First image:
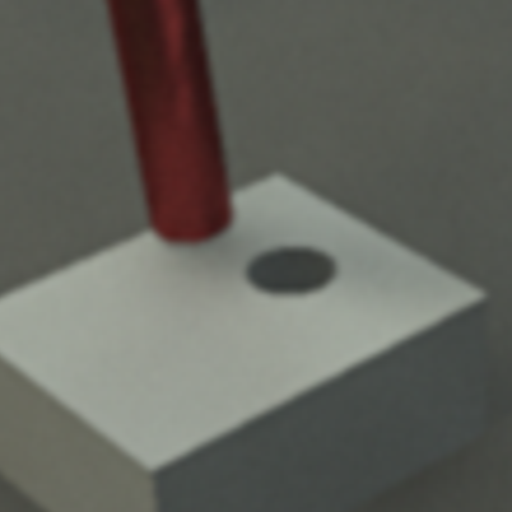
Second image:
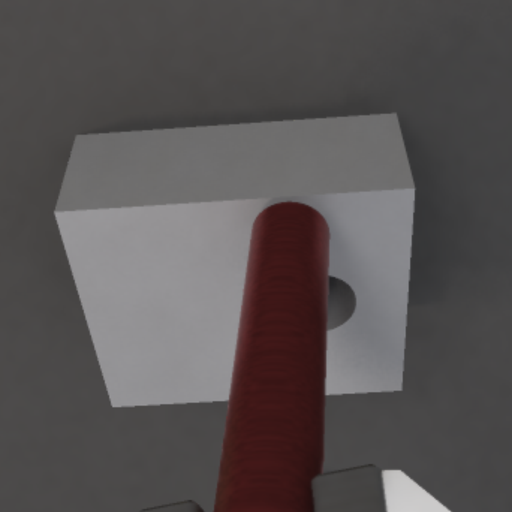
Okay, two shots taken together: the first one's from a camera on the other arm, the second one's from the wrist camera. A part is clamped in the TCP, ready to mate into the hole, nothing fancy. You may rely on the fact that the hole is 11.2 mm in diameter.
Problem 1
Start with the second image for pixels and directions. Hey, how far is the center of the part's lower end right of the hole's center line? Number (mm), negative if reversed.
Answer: -3.2

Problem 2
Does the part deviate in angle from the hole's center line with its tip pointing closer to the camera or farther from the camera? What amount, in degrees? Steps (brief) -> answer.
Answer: Tip at [290, 234]
30 mm back along its center line: [277, 399]
If it were straight, that would be at [299, 397]
The difference has a component of 0.6 px farther from the camera
At about 6.2 px/mm, that's 0.6 / 6.2 = 0.1 mm
Its back end leans asin(0.1 / 30) = 0° that way
Answer: 0°

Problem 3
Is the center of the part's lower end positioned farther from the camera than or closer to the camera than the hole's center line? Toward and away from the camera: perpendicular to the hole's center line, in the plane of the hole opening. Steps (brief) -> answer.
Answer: The second image: tip at [290, 234], hole at [318, 304]
The first image: tip at [192, 220], hole at [291, 270]
Let g be the gap along the axis, d the offset away from the second image's camera, and s the offset to the right in the second image
s ≈ -3.2 mm
In the second image it looks -9.7 mm out along the axis: 0.66 g + 0.75 d + 0.01 s = -9.7
In the first image it looks 7.0 mm out along the axis: 0.84 g - 0.42 d + 0.33 s = 7.0
Solving: g = 2.2 mm, d = -14.8 mm
Answer: Closer

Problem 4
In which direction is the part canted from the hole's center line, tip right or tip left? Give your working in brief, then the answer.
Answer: Tip at [290, 234]
30 mm back along its center line: [277, 399]
If it were straight, that would be at [299, 397]
The difference has a component of 22.8 px left
At about 9.12 px/mm, that's 22.8 / 9.12 = 2.5 mm
Its back end leans asin(2.5 / 30) = 5° that way, so its tip points right
Answer: Right

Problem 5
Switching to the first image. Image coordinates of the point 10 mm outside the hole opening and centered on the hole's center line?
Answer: [286, 198]

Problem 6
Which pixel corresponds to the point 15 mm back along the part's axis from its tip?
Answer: [173, 114]

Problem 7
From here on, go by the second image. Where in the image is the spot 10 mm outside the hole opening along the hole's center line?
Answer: [323, 351]

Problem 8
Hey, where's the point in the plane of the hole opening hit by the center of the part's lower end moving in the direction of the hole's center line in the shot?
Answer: [290, 224]

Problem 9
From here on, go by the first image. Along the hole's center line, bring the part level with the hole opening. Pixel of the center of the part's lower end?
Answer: [194, 235]
